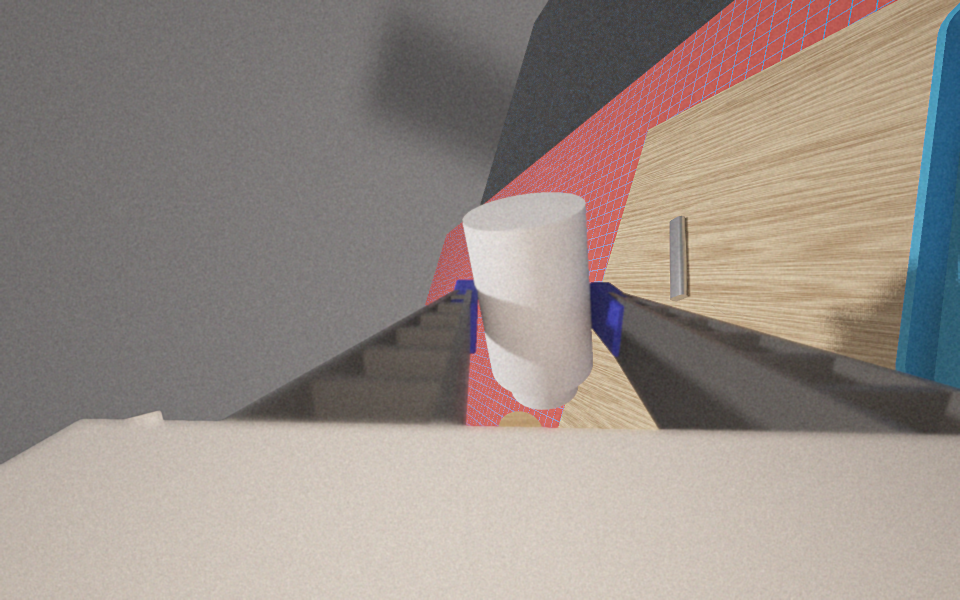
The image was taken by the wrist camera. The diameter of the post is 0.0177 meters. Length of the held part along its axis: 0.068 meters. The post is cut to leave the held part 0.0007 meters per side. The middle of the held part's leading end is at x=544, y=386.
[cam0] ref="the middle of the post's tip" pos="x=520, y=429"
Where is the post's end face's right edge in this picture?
x=542, y=433
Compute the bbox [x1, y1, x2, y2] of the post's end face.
[498, 411, 542, 449]
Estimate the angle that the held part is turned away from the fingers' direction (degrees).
77.8°
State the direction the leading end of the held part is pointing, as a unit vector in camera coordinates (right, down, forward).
[0.17, 0.87, 0.46]
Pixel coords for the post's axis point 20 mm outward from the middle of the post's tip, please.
x=524, y=397
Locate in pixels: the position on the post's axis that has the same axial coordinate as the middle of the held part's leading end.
x=524, y=394
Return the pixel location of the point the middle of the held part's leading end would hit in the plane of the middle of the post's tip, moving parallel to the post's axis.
x=538, y=420
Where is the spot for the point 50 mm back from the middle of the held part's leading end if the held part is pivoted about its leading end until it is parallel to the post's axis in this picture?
x=562, y=275
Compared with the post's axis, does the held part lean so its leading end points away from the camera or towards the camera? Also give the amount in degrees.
Towards, 6.5°
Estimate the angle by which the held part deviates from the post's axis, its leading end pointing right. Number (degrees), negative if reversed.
12.3
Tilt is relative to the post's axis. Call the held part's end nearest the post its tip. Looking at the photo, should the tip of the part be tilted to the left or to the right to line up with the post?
To the left.
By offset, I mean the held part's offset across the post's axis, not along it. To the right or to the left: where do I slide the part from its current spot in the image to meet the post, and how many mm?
To the left, 6.7 mm
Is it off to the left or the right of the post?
right
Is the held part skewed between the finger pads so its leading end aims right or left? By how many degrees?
Right, 10.7°
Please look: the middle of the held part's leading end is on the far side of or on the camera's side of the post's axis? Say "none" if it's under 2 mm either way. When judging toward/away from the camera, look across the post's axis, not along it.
Far side
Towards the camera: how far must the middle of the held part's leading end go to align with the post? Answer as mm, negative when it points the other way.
5.8
